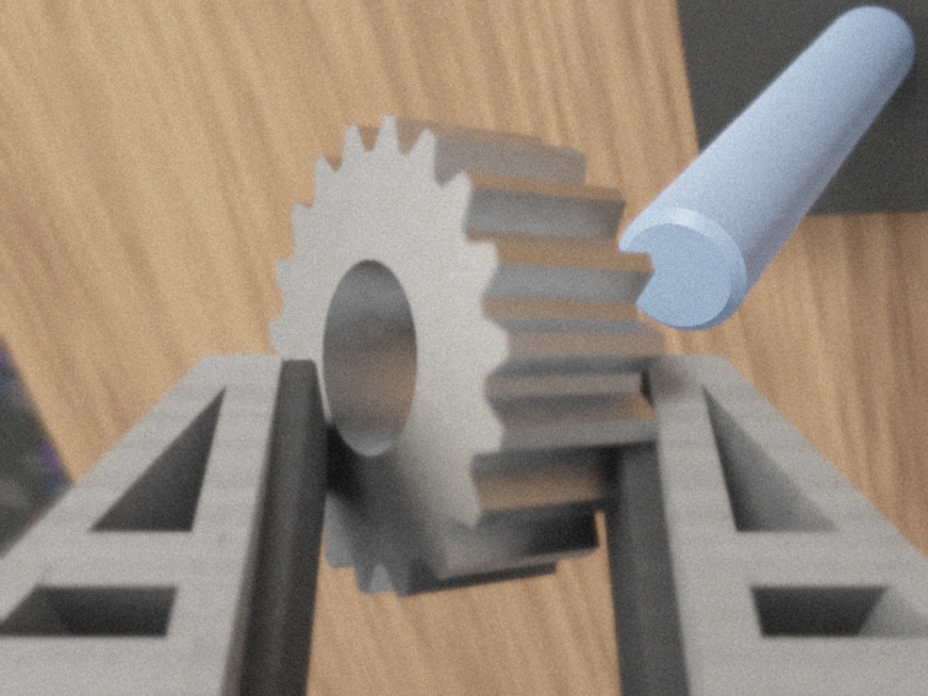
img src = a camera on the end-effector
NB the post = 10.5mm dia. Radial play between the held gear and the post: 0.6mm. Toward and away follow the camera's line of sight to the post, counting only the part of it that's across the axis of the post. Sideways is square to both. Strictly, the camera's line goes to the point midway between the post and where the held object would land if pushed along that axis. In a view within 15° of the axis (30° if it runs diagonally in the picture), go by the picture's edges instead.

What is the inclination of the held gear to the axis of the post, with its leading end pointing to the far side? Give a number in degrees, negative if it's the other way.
0
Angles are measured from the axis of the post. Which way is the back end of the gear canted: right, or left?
It's canted left.
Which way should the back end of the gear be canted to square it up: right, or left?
It should be canted right.
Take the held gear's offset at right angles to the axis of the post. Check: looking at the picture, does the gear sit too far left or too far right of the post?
Too far left
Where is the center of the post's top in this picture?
(675, 276)
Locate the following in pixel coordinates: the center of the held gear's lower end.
(510, 356)
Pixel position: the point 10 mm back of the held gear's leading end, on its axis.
(376, 357)
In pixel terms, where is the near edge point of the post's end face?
(710, 240)
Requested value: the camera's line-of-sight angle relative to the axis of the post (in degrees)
33
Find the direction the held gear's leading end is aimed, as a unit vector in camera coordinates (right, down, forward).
[0.83, 0.00, 0.56]
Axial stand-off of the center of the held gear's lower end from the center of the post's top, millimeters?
18.9 mm
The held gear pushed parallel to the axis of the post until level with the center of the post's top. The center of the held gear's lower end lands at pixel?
(624, 241)
